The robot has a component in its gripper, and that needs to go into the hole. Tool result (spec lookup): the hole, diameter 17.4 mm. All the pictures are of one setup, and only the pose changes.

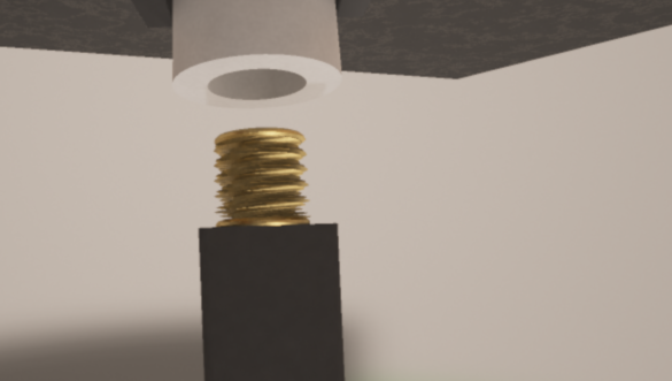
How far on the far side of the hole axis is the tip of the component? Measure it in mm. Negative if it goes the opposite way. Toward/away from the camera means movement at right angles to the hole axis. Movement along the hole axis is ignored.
0
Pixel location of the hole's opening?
(257, 85)
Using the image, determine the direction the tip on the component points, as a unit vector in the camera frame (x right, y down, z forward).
[-0.04, -0.96, 0.28]

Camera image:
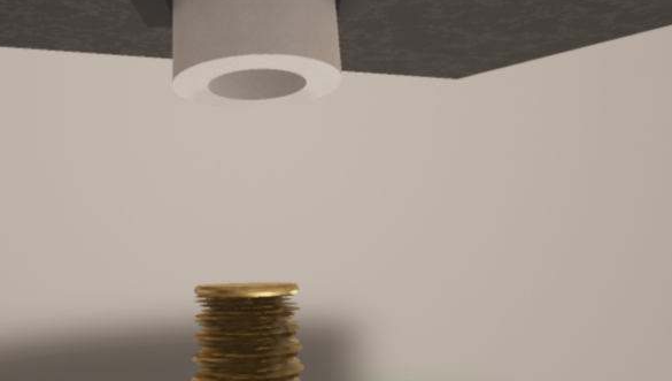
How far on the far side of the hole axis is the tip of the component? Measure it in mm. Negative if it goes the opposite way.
-5
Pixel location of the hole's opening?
(257, 85)
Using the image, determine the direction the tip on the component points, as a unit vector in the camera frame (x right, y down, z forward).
[-0.02, -0.95, 0.31]
